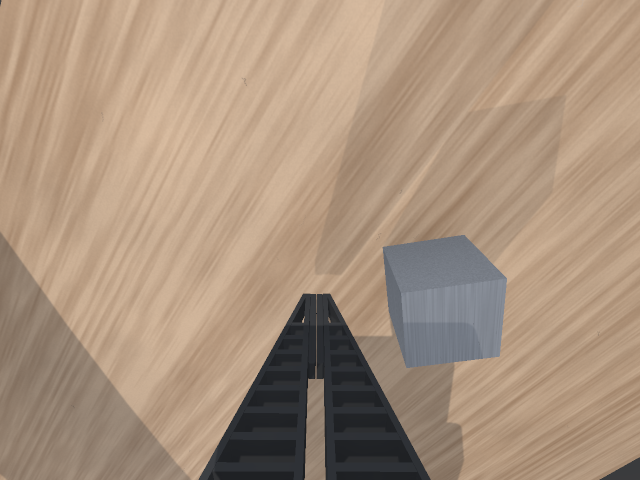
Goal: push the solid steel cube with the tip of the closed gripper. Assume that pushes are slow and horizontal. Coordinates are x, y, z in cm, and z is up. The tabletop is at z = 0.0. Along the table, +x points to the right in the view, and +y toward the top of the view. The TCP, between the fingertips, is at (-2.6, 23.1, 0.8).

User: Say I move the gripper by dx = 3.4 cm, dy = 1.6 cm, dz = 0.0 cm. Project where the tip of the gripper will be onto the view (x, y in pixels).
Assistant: (402, 266)

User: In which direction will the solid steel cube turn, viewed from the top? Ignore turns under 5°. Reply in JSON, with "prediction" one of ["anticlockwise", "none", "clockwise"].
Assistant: {"prediction": "clockwise"}

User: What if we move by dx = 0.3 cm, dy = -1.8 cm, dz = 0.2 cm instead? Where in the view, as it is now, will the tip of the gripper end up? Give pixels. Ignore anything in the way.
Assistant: (323, 337)

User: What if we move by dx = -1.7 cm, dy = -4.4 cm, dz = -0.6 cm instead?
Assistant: (283, 367)
